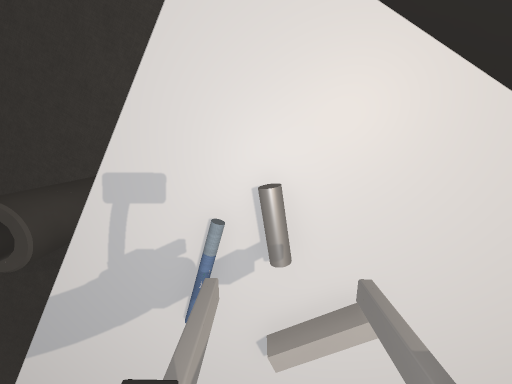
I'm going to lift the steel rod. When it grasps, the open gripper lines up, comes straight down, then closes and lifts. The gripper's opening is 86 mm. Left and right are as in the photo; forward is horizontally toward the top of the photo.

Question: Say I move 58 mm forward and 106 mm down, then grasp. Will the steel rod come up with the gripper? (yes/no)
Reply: no

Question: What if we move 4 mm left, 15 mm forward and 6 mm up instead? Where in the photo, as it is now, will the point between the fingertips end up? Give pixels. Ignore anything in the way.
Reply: (283, 274)

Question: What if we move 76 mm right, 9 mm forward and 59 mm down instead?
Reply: (366, 237)

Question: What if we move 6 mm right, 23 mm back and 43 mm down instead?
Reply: (288, 279)

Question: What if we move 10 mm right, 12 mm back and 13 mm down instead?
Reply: (299, 292)

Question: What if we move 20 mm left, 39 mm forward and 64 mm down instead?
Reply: (257, 202)

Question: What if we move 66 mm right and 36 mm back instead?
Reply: (387, 339)

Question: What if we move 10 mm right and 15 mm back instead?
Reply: (302, 310)

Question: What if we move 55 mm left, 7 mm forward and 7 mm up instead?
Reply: (195, 286)
